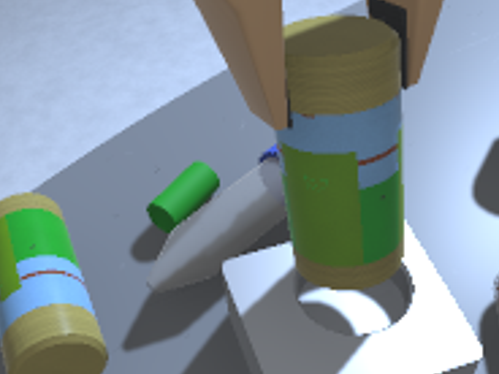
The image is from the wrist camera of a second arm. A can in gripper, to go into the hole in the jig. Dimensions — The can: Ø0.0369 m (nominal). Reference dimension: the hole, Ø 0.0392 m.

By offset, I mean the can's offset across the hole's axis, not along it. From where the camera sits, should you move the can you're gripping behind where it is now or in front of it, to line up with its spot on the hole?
In front
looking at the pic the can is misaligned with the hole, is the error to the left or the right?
to the left
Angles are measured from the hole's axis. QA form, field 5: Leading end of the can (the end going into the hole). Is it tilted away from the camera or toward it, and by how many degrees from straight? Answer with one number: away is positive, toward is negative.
-10°
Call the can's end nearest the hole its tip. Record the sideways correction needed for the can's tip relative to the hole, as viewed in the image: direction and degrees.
Left, 8°
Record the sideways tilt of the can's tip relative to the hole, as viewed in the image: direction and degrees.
Right, 8°
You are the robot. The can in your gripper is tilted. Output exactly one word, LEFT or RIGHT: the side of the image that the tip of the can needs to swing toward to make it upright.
LEFT
